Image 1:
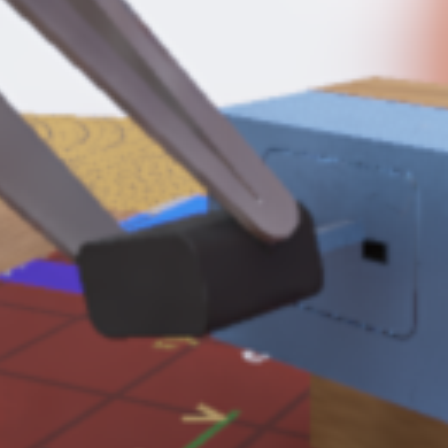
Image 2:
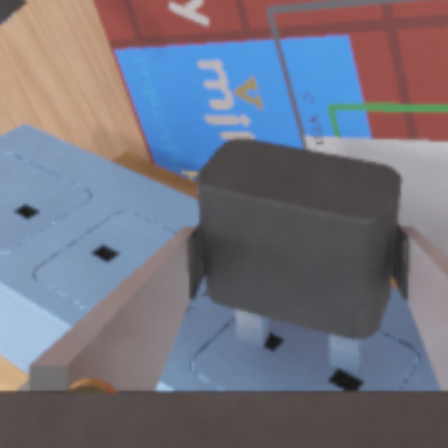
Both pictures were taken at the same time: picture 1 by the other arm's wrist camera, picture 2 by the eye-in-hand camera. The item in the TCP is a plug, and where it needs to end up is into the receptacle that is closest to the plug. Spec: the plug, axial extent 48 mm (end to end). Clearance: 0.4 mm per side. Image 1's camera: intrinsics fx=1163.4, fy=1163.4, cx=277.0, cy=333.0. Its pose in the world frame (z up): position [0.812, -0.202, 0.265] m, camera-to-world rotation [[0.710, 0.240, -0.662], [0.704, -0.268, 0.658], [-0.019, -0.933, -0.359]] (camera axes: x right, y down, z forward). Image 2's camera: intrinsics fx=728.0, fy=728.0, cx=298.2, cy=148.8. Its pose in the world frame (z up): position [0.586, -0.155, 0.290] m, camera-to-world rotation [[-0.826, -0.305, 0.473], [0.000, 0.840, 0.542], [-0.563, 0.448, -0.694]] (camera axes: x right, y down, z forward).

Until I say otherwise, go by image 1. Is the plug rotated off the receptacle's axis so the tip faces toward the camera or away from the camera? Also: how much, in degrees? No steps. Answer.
0 degrees
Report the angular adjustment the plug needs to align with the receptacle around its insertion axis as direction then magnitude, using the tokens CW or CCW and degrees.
CW 15
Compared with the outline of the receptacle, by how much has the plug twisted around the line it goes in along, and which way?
Anticlockwise, 15°.
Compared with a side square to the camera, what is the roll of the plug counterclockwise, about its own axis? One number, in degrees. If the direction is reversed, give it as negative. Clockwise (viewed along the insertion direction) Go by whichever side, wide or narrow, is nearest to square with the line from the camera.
-8
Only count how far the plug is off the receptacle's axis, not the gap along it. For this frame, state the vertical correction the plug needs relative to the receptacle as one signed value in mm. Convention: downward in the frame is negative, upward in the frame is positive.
-2.9 mm
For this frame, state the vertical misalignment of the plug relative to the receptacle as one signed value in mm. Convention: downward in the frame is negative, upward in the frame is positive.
+2.9 mm
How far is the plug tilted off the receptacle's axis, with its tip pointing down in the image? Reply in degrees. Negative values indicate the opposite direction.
0
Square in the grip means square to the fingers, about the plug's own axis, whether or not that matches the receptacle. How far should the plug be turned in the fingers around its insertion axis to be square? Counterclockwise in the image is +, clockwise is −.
19°
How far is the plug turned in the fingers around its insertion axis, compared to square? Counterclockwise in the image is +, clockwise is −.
-19°
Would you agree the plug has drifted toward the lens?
Yes
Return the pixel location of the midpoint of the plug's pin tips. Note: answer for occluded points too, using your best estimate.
(316, 233)
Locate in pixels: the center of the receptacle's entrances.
(336, 241)
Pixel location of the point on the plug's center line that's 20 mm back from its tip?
(247, 254)
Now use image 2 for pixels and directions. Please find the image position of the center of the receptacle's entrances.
(305, 359)
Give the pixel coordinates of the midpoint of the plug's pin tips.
(298, 350)
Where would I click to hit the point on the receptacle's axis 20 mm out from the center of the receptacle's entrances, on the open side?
(305, 297)
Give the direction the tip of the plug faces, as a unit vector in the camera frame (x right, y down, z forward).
[0.00, 0.84, 0.54]
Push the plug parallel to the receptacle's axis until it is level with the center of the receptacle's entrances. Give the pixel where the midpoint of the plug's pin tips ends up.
(298, 368)
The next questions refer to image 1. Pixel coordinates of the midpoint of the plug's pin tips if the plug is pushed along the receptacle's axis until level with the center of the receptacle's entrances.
(335, 227)
